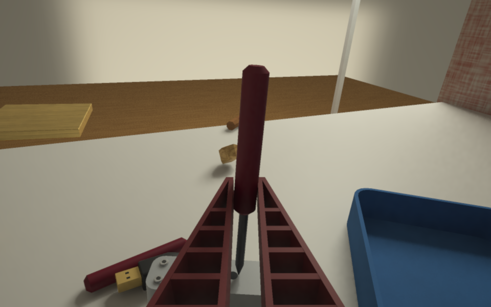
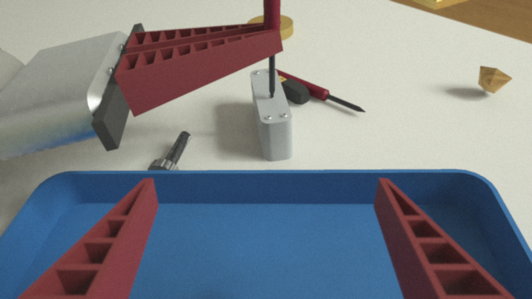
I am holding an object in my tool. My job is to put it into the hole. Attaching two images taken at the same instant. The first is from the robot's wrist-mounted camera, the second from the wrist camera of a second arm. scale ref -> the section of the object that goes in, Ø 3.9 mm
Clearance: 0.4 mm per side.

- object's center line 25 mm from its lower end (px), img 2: (272,63)
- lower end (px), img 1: (238,274)
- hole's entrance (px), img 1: (232,275)
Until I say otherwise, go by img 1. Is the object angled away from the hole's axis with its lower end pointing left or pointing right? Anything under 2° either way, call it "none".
none
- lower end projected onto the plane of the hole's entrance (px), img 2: (272,98)
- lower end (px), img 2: (272,98)
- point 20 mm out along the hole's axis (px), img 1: (235,240)
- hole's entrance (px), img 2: (270,96)
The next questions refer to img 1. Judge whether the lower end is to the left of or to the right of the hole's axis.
right
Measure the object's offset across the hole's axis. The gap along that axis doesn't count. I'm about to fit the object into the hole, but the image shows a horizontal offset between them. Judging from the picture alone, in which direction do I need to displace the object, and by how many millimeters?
Left, 3 mm.
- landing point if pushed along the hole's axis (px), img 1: (238,274)
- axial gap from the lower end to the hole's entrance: 0 mm
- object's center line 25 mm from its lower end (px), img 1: (242,228)
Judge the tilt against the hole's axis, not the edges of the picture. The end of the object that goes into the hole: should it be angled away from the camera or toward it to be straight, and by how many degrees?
Away from the camera, 3°
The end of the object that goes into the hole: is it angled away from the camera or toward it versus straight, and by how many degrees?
Toward the camera, 3°
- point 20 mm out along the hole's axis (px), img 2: (268,68)
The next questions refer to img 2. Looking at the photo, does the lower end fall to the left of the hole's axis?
no
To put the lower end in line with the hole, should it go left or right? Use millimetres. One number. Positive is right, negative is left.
-1
